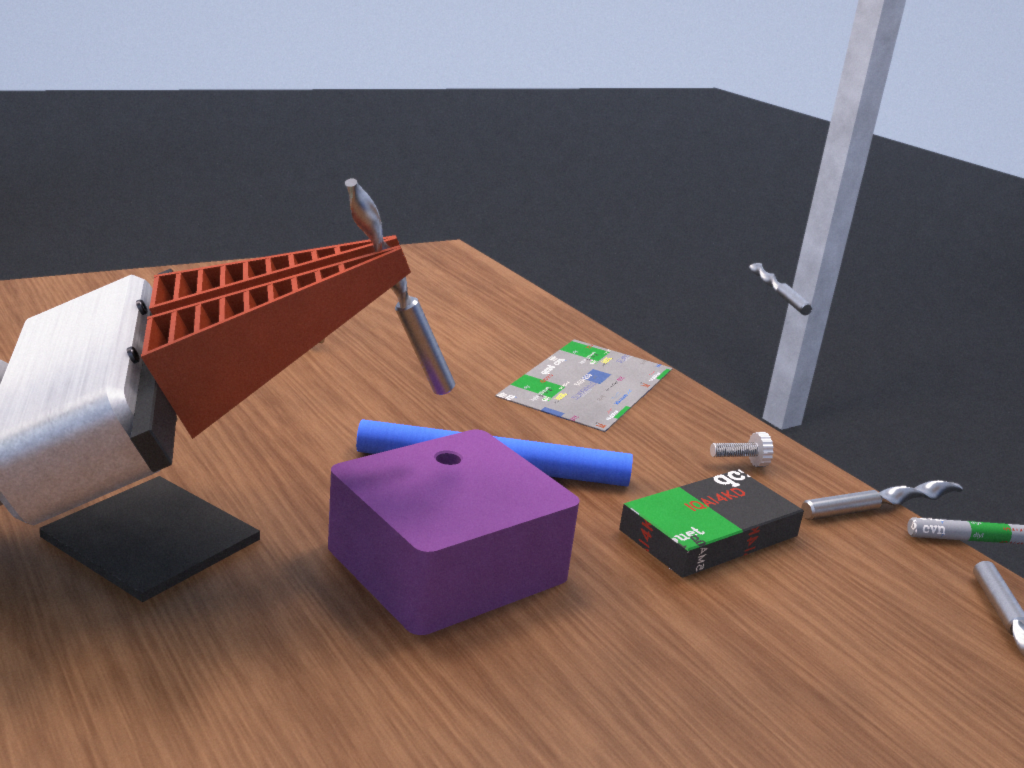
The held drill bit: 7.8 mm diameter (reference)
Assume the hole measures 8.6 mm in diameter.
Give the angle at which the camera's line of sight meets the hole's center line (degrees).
61
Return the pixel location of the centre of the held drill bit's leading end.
(445,389)
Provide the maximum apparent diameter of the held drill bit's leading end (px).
19
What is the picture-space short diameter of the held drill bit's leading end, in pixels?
9
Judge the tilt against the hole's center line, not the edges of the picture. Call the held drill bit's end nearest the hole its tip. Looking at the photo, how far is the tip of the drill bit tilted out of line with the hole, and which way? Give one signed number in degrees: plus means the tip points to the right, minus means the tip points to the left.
25°
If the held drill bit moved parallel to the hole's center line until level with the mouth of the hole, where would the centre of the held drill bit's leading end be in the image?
(438,458)
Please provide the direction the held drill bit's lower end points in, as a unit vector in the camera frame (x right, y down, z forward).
[0.33, 0.79, 0.51]
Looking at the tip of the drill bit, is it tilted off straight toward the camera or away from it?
Away
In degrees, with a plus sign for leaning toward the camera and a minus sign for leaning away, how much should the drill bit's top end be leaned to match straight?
-8°
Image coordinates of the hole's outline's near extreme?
(448,463)
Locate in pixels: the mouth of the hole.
(448,457)
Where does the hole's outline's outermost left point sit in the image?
(435,456)
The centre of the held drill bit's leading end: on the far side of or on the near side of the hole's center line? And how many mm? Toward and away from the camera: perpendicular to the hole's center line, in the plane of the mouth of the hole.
1.4 mm to the near side
